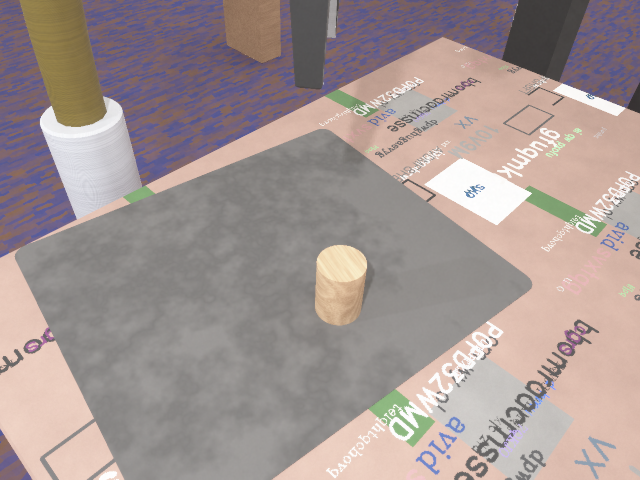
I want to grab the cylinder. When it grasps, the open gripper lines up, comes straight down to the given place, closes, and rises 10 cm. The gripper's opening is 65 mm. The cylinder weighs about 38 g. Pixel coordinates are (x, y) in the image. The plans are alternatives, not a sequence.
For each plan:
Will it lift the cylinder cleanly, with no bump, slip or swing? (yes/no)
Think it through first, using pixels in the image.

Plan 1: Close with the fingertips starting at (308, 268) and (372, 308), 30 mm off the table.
Way in: clear.
The fingers overlap it by 23 mm from their tips.
Width at the pads: 38 mm
Once gripped, the pads press on it head-on.
Weight: about 38 g
Center of mass: (339, 285), 5 mm horizontally from the middle of where it's gripped
The pads can hold that.
Answer: yes

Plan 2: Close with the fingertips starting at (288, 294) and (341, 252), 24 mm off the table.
Way in: clear.
The fingers overlap it by 30 mm from their tips.
They meet a corner or a slope.
That's too steep for friction to hold.
Answer: no

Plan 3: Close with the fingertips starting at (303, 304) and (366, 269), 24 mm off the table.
Way in: clear.
The fingers overlap it by 30 mm from their tips.
Width at the pads: 38 mm
Once gripped, the pads press on it head-on.
Weight: about 38 g
Center of mass: (339, 285), 3 mm horizontally from the middle of where it's gripped
The pads can hold that.
Answer: yes

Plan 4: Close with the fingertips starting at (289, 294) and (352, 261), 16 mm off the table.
Way in: clear.
The fingers overlap it by 38 mm from their tips.
They meet a corner or a slope.
That's too steep for friction to hold.
Answer: no

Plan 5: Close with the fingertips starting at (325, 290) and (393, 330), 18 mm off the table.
Way in: a finger hits the cylinder at (321, 266).
Answer: no
